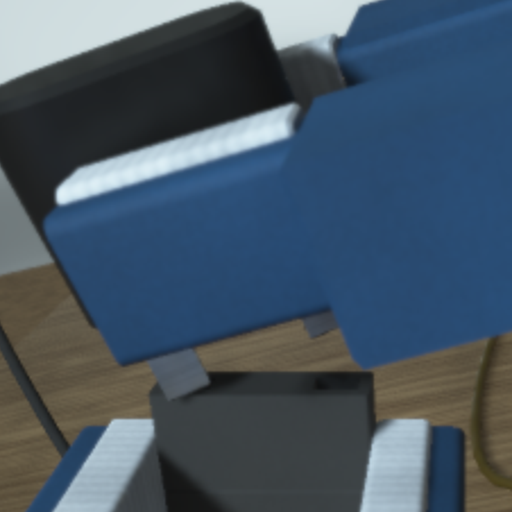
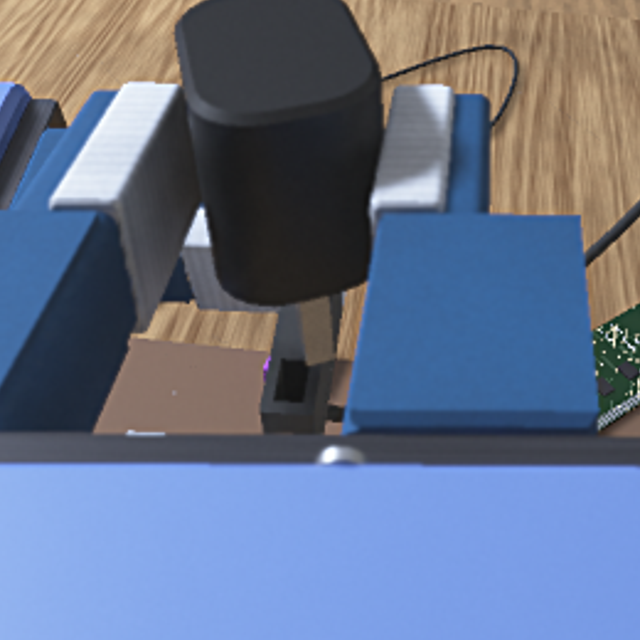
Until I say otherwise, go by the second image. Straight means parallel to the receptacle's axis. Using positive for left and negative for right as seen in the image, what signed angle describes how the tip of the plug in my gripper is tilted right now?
-2.1°
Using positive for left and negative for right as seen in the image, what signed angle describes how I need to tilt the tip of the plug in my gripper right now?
2.1°
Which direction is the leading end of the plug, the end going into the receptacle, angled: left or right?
right
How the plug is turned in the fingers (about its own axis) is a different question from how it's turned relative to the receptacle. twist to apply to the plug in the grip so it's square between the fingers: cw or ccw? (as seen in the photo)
cw
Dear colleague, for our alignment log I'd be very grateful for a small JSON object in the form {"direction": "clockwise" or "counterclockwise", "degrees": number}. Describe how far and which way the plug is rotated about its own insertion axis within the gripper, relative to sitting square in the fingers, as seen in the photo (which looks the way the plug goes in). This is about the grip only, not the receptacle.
{"direction": "counterclockwise", "degrees": 20.8}
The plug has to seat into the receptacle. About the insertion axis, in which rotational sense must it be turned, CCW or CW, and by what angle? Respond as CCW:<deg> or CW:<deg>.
CW:20.9
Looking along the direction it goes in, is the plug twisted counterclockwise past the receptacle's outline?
Yes.
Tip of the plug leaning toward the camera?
Yes
